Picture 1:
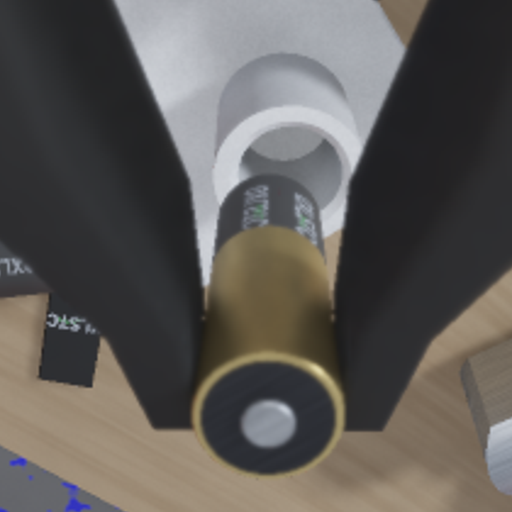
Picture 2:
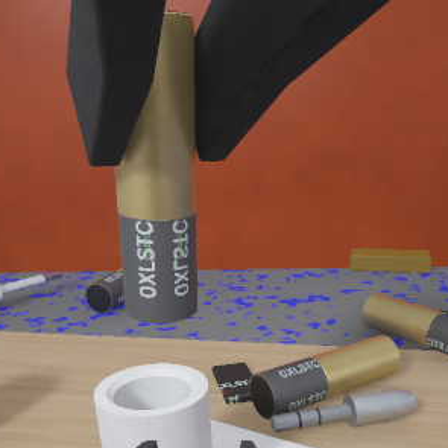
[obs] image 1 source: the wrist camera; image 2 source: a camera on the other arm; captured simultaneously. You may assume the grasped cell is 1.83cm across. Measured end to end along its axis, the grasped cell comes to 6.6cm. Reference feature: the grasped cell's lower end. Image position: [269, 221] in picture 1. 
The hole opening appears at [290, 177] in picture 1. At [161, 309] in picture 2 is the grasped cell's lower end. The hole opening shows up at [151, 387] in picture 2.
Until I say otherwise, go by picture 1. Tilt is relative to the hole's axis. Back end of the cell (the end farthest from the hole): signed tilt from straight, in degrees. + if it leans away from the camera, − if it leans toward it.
-4.2°

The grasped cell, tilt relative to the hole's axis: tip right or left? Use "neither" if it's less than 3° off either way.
neither
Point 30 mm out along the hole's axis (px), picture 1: [298, 245]
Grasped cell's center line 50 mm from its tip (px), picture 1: [268, 358]
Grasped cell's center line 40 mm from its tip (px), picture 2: [154, 143]
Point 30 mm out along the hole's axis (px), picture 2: [139, 280]
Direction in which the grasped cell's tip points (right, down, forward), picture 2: [-0.04, 0.88, 0.47]
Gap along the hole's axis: 2.2 cm
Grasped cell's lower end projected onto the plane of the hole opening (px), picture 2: [169, 384]
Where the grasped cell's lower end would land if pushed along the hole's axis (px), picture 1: [266, 175]
